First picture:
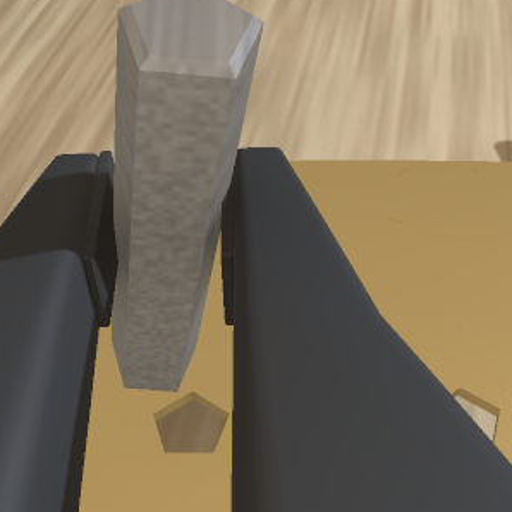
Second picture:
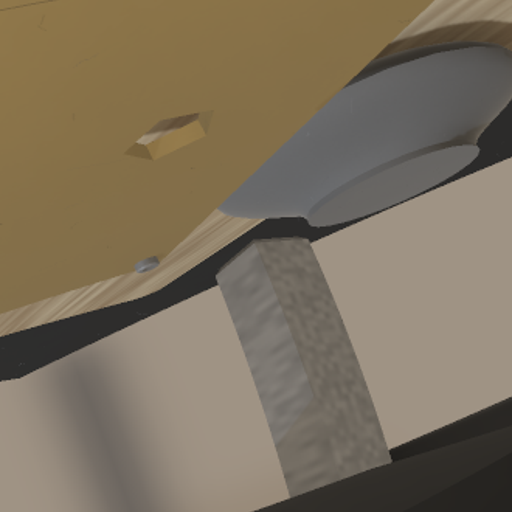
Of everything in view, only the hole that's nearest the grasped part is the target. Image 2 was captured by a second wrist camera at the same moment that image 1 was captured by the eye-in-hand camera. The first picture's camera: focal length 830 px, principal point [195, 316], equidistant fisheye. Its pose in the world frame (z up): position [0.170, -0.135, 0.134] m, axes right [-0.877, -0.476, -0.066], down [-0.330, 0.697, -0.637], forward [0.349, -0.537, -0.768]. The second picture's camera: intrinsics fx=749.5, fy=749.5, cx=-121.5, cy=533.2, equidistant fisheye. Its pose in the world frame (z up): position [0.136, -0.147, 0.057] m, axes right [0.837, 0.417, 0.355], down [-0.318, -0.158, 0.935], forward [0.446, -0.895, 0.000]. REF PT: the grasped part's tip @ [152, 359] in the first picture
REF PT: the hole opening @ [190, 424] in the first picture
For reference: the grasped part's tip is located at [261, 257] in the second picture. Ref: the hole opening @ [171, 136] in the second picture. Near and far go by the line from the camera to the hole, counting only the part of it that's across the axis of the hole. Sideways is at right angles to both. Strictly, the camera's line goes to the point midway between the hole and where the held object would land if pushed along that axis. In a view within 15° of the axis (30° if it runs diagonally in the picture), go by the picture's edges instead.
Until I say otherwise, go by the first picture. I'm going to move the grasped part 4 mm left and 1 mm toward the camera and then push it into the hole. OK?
No. That move goes the wrong way. Tilt the grasped part's tail end 7 degrees left and 13 degrees away from the camera, pivoting on its tip. Shift the grasped part 4 mm right and 1 mm toward the camera. Then guide it straight in.
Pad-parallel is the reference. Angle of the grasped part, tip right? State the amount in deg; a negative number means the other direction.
-9
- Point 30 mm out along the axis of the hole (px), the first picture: [173, 294]
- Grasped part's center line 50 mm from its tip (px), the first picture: [180, 111]
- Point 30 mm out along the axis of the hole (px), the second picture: [283, 381]
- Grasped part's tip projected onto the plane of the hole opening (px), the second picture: [199, 131]
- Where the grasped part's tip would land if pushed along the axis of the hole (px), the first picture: [164, 423]
